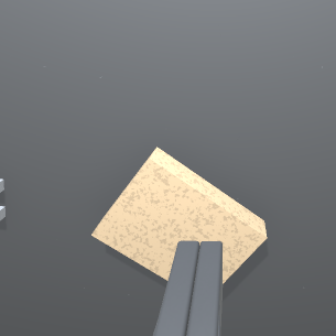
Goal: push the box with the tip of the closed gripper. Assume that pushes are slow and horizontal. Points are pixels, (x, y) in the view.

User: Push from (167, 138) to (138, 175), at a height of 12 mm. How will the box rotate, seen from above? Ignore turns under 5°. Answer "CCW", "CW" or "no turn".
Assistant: CCW
